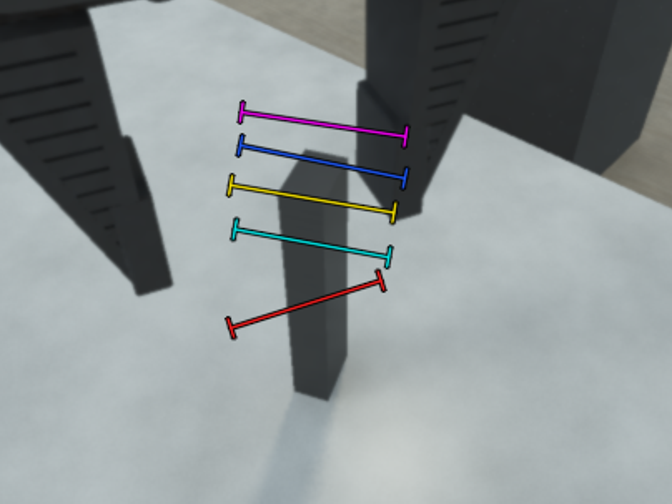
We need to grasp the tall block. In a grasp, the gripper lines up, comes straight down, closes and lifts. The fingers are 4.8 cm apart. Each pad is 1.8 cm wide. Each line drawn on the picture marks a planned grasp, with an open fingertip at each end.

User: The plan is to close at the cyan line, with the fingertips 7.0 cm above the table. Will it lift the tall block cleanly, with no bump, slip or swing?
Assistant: Yes
